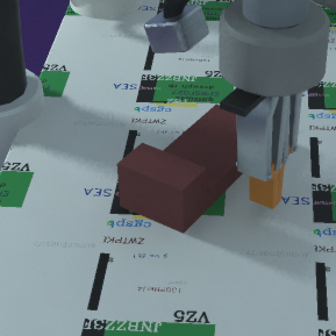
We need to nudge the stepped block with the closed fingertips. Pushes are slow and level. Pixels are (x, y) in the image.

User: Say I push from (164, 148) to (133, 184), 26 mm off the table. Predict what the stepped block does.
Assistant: It slides, and turns counterclockwise by about 15° (seen from above).
